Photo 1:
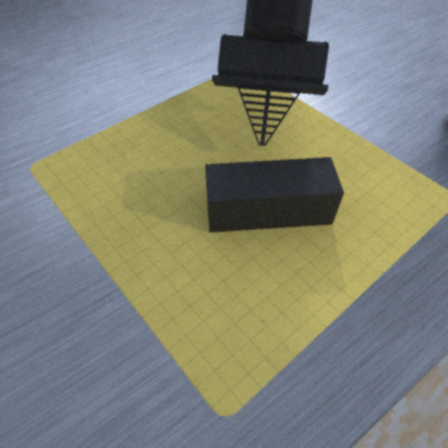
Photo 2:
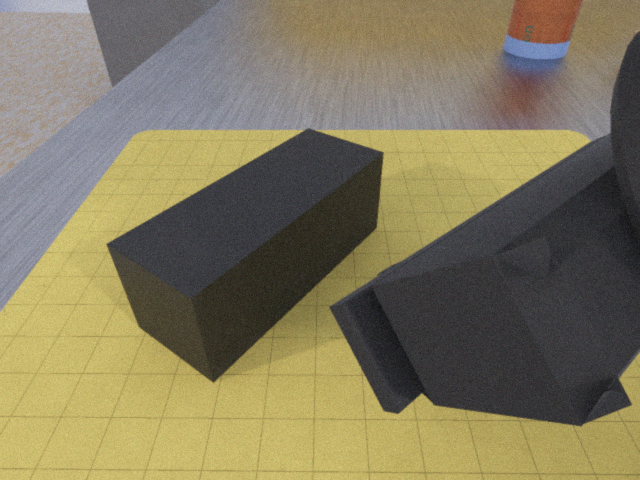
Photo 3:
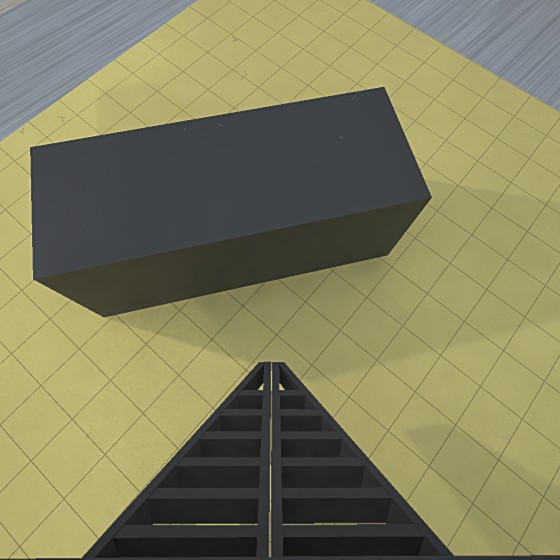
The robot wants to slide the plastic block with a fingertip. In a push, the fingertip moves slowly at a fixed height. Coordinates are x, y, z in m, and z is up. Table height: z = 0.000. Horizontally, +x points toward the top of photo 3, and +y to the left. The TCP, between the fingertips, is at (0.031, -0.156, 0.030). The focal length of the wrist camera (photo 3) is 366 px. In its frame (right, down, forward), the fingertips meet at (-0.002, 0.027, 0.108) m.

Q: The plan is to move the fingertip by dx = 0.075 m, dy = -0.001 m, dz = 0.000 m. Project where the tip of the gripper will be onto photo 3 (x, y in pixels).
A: (276, 158)

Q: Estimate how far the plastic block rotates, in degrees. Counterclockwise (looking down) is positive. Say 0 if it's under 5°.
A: 32
